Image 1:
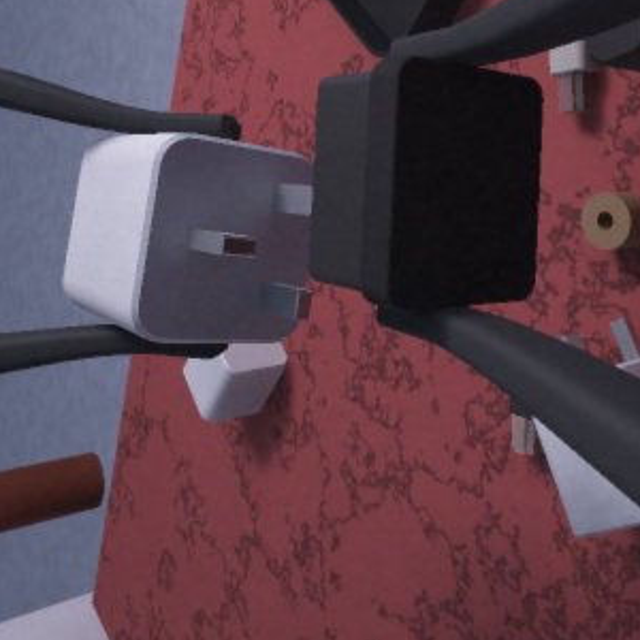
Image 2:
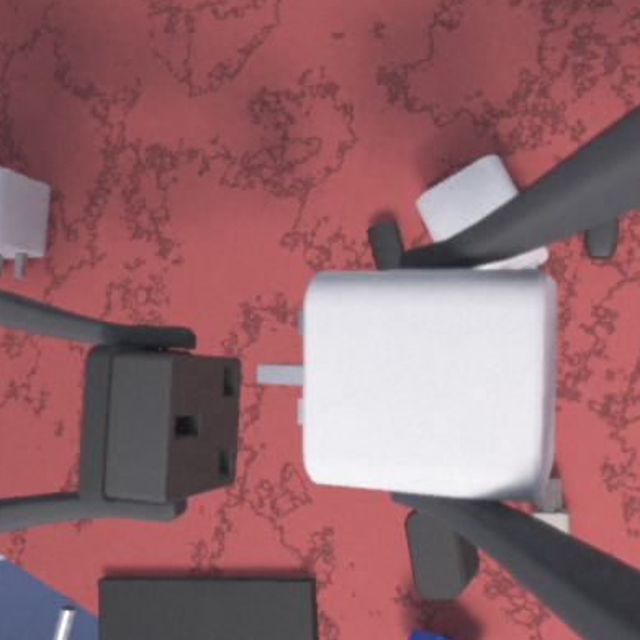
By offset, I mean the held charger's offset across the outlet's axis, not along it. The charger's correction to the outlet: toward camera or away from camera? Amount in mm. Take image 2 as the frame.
Away from camera, 8 mm.
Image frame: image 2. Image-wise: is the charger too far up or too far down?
Too far up
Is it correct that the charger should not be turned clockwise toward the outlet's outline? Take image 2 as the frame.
No
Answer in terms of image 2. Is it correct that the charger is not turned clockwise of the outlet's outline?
Yes
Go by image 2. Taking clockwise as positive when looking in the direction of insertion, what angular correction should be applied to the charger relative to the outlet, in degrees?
6°
